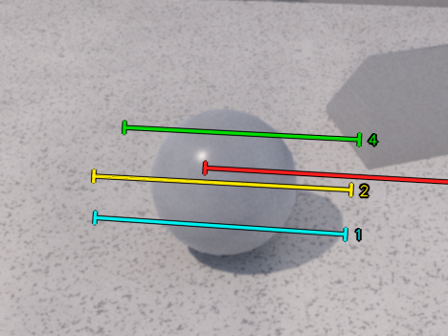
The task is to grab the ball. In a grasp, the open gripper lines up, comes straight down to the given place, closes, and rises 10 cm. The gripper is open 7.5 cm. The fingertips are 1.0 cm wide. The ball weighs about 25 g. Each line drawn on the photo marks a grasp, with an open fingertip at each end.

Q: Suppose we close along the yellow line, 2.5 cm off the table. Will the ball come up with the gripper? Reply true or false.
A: true
